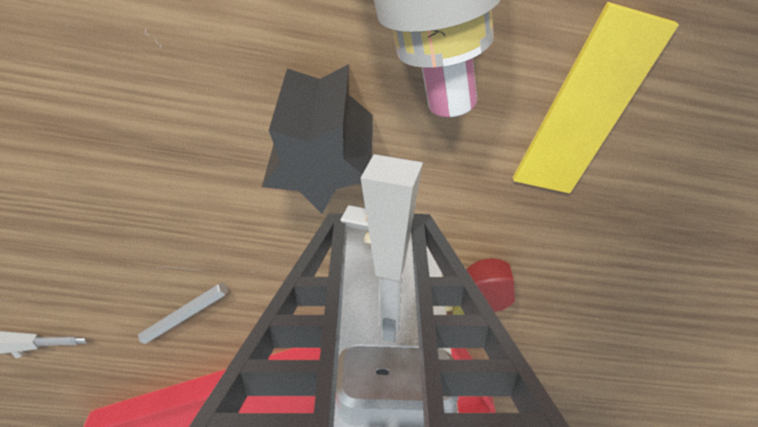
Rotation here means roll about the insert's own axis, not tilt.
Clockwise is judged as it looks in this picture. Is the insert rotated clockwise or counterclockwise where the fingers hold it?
clockwise
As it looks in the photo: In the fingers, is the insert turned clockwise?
yes
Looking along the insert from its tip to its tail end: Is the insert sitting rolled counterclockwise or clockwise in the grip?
counterclockwise
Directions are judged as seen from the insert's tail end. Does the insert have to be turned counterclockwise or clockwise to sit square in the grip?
counterclockwise
